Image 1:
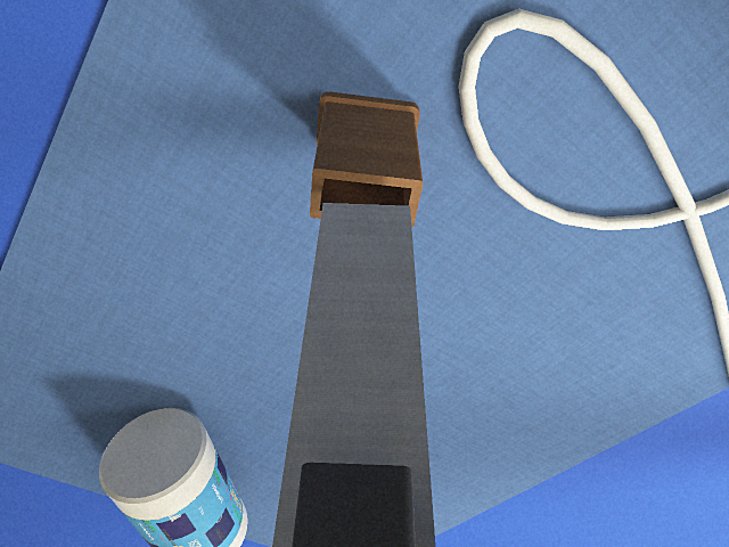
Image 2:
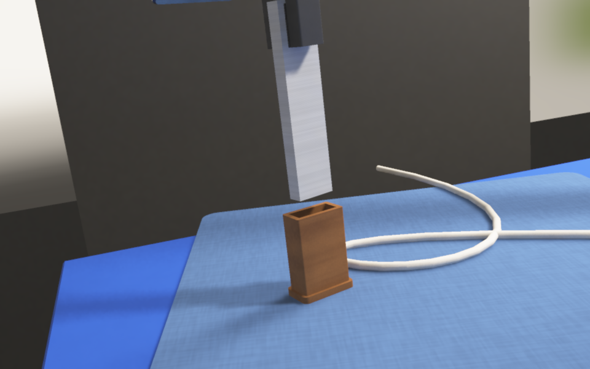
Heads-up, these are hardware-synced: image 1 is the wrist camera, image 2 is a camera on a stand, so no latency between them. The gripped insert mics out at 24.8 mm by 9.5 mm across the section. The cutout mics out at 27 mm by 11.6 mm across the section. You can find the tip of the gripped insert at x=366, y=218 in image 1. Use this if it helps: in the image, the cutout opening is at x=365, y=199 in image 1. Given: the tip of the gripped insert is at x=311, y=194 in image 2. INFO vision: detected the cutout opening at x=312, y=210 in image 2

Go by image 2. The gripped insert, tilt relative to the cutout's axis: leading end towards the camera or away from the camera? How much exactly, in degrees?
0 degrees
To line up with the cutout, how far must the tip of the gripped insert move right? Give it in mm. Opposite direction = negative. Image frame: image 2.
-0.4
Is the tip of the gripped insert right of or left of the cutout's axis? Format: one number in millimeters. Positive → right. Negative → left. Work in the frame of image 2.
0.4
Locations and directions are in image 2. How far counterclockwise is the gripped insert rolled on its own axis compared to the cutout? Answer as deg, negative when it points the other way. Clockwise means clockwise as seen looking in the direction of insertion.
5
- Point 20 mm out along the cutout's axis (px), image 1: x=363, y=239
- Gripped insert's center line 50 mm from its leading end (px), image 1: x=361, y=348
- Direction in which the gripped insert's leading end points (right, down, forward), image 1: [0.02, -0.65, 0.76]
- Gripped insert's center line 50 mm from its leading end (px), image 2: x=302, y=111
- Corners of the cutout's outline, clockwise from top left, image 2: x=288, y=214, x=325, y=203, x=336, y=206, x=299, y=218
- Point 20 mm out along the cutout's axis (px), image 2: x=309, y=178
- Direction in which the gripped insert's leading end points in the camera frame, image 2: [0.11, 0.96, 0.26]
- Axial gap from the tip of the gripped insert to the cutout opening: 9.8 mm
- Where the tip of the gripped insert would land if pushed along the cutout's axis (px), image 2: x=313, y=210
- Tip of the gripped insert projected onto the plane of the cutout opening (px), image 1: x=366, y=199
